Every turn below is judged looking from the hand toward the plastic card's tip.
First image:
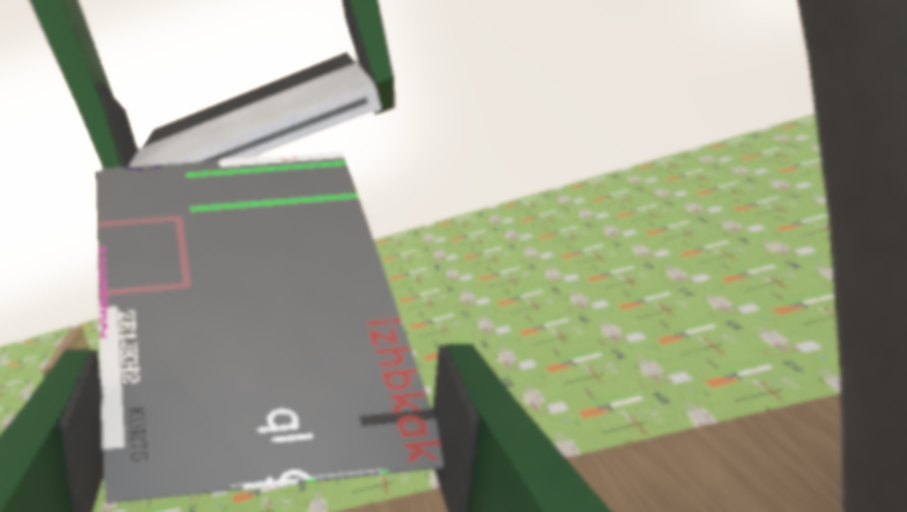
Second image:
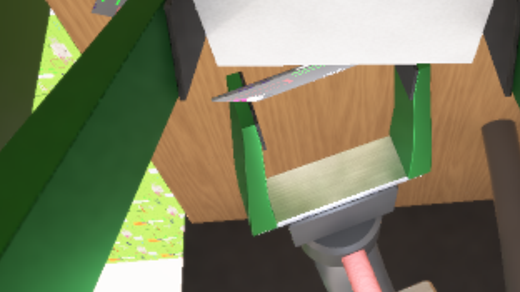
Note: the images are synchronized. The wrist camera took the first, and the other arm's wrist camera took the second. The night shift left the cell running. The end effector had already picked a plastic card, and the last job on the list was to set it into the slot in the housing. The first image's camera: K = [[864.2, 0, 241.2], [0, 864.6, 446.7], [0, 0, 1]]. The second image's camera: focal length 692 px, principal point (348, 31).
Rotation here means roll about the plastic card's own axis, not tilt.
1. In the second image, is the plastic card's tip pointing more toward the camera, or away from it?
Toward
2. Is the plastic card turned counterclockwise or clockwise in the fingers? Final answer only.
Clockwise
